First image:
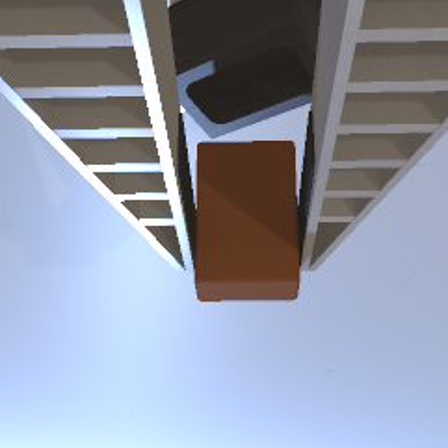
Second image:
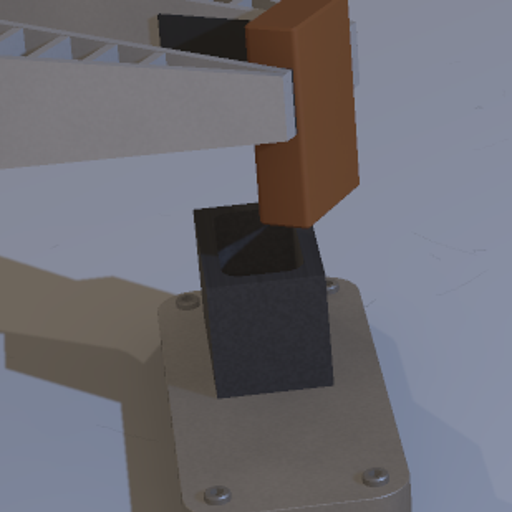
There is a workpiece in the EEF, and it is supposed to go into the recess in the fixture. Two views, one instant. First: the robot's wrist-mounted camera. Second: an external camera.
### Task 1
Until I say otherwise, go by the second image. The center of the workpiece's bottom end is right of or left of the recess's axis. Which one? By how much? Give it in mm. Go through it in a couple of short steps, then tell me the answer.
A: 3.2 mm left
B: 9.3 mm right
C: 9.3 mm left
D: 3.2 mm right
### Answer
Tip at (310, 204), recess at (257, 241)
Gap along the axis ≈ 8.1 mm
Pushed straight in, it lands at (314, 249)
Its miss has a component of 56.0 px right
Scale that way ≈ 6.02 px/mm
Offset = 56.0 / 6.02 = 9.3 mm
So: B
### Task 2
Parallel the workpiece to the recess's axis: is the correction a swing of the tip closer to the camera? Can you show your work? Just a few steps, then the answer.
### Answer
If it were straight, the workpiece would be seen about 66° from end-on
It's seen about 69° from end-on
Its back end leans 69 - 66 = 3° farther from the camera, so its tip points closer to the camera
So: No
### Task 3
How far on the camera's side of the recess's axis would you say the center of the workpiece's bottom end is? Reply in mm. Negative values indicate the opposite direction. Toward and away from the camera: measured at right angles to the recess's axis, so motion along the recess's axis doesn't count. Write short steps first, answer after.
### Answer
The second image: tip at (310, 204), recess at (257, 241)
The first image: tip at (245, 154), recess at (248, 88)
Let g be the gap along the axis, d the offset away from the second image's camera, and s the offset to the right in the second image
s ≈ 9.3 mm
In the second image it looks 5.2 mm out along the axis: 0.91 g + 0.42 d = 5.2
In the first image it looks 0.3 mm across the axis (right is positive): 0.87 d + 0.49 s = 0.3
Solving: g = 8.0 mm, d = -4.9 mm
So: 4.9
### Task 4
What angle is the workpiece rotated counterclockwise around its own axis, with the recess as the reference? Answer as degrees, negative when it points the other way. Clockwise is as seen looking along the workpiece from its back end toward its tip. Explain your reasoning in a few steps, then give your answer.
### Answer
Across its tip, its midline runs from (288, 202) to (333, 207)
Matched to the recess, that would run from (285, 207) to (335, 202)
So it's rolled about 30° clockwise
So: -30
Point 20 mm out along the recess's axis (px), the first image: (243, 170)
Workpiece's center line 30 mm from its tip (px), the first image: (247, 275)
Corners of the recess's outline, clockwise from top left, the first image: (179, 87), (288, 41), (318, 88), (215, 127)
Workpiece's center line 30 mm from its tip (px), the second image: (298, 29)
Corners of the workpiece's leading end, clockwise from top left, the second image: (262, 224), (313, 181), (357, 186), (308, 229)
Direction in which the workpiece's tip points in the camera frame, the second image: [0.06, 0.91, 0.42]
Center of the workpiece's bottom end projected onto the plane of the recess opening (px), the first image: (247, 123)
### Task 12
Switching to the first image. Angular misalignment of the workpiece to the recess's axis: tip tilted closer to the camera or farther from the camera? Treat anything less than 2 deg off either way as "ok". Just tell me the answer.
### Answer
ok
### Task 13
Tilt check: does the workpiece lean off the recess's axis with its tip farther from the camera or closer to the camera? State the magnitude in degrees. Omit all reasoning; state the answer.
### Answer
Farther, 1 deg
